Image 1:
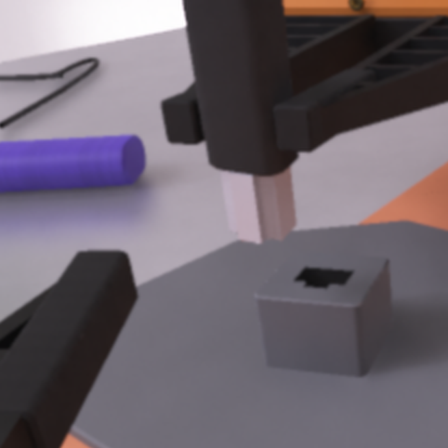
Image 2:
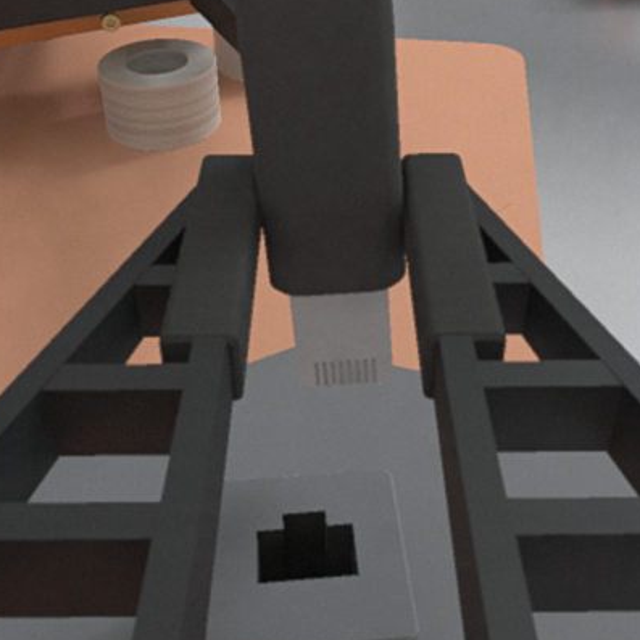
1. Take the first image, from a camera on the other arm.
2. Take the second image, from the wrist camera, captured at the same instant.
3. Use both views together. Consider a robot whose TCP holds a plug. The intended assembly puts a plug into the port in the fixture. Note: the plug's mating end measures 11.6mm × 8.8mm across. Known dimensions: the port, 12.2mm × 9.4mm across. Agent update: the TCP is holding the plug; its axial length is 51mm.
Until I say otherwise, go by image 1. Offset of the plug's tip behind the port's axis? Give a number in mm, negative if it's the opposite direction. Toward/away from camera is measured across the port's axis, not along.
-9.7
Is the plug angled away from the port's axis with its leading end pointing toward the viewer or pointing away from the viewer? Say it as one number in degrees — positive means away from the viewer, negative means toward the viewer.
7.5
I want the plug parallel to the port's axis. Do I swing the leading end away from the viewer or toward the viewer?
toward
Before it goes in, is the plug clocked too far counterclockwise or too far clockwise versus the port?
clockwise
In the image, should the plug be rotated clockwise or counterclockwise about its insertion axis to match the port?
counterclockwise
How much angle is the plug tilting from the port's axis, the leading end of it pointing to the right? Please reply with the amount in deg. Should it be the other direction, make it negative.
-0.5
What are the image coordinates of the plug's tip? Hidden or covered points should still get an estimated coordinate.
x=263, y=229
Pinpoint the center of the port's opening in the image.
x=324, y=275
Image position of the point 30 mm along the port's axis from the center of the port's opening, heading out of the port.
x=310, y=147
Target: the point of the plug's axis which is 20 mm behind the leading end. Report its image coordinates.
x=251, y=137
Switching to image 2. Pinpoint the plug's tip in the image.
x=346, y=369
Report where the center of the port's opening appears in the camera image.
x=306, y=552
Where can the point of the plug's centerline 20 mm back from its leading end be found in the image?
x=334, y=233
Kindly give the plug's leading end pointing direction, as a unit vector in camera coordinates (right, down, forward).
[0.07, 0.90, 0.43]
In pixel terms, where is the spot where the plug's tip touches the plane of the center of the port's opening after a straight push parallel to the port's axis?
x=346, y=459
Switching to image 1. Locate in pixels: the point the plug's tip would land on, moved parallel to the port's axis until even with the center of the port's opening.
x=273, y=302
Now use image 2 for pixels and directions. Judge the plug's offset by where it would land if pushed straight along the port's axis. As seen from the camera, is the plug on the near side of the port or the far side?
far
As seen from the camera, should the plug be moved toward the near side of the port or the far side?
near
